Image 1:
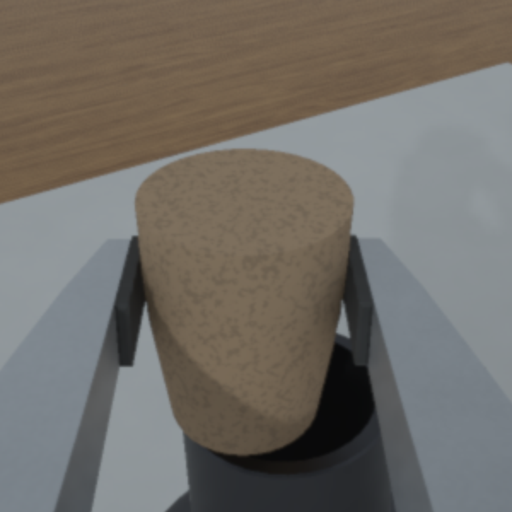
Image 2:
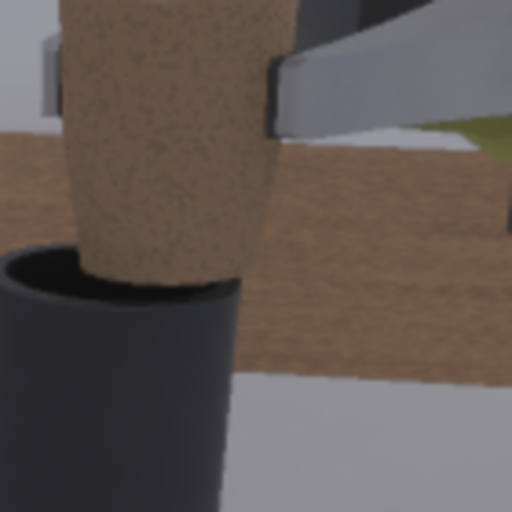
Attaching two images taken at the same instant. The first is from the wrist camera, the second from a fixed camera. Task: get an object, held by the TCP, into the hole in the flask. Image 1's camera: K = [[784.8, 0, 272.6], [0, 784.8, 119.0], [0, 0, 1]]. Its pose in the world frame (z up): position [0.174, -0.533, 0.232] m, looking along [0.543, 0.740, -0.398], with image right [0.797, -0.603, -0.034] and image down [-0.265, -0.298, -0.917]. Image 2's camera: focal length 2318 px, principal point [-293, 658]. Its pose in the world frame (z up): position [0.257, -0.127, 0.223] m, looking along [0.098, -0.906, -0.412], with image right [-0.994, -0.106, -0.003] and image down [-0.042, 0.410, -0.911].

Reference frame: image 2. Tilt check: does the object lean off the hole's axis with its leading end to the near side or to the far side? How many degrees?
Near side, 1°

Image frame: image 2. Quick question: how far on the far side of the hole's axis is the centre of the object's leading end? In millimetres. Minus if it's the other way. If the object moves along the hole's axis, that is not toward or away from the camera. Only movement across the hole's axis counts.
-0.9

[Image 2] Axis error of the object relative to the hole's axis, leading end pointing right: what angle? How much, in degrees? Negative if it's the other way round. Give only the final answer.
+2

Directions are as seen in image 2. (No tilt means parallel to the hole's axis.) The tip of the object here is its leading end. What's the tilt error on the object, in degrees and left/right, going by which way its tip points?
2° right
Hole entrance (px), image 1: [286, 390]
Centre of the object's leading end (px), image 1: [244, 397]
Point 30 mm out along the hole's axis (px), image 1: [281, 237]
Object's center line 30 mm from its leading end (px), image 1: [244, 239]
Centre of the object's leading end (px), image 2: [167, 264]
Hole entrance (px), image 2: [112, 272]
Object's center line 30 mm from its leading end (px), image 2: [175, 43]
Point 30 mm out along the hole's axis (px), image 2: [127, 55]
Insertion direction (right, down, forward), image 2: [0.00, 0.91, 0.41]
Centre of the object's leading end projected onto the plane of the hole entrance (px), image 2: [166, 276]
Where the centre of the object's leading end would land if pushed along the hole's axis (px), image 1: [245, 405]
